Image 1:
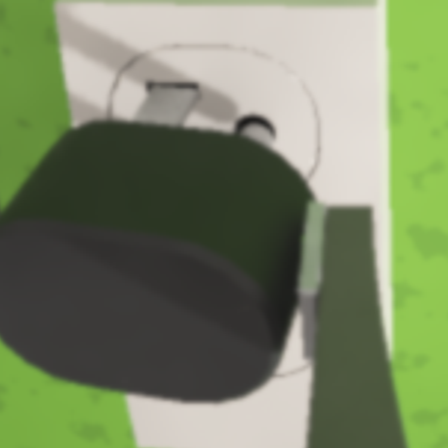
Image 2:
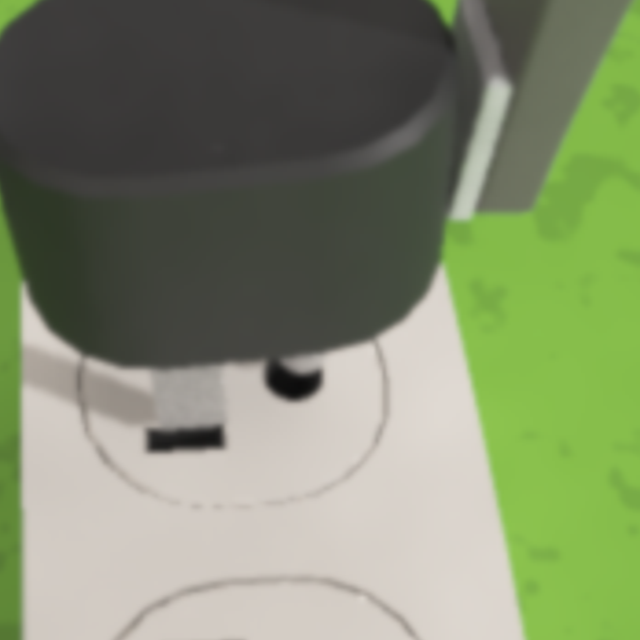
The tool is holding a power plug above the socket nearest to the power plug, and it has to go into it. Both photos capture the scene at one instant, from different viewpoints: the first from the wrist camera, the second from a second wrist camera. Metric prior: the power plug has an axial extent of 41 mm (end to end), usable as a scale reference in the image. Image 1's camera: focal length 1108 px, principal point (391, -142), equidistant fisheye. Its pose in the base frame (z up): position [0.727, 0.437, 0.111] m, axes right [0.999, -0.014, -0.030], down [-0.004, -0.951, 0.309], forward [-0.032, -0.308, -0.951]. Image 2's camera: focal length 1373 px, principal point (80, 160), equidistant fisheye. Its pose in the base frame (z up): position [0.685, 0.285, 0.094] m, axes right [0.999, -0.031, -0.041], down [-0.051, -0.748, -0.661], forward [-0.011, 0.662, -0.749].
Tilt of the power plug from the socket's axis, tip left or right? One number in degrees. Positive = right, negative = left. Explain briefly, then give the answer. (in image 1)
Tip at (216, 134)
30 mm back along its center line: (147, 264)
If it were straight, that would be at (173, 270)
The difference has a component of 26.3 px left
At about 8.75 px/mm, that's 26.3 / 8.75 = 3.0 mm
Its rear end leans asin(3.0 / 30) = 6° that way, so its tip points right
So: 6
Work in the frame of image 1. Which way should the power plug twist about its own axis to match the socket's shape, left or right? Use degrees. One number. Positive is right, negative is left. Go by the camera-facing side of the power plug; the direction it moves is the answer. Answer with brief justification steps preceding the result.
Across its tip, its midline runs from (159, 128) to (274, 139)
Matched to the socket, that would run from (159, 129) to (274, 139)
So it's rolled about 1° right
So: -1
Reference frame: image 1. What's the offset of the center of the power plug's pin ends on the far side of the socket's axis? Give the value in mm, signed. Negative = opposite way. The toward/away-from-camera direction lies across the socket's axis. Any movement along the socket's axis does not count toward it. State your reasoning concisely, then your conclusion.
Image 1: tip at (216, 134), socket at (213, 131)
Image 2: tip at (242, 361), socket at (233, 379)
Let g be the gap along the axis, d the offset away from image 1's camera, and s the offset to the right in image 1
s ≈ 0.6 mm
In image 1 it looks 0.3 mm out along the axis: 0.56 g + 0.83 d = 0.3
In image 2 it looks 1.8 mm out along the axis: 0.54 g - 0.83 d - 0.15 s = 1.8
Solving: g = 2.0 mm, d = -1.0 mm
So: -1.0
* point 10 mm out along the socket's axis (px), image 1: (200, 170)
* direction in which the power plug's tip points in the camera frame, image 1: [0.13, -0.29, 0.95]
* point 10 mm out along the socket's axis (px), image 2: (238, 321)
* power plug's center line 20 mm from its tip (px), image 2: (230, 231)
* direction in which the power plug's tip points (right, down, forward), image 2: [0.14, 0.67, 0.73]
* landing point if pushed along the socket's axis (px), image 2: (241, 372)
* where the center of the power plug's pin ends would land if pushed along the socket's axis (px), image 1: (218, 126)
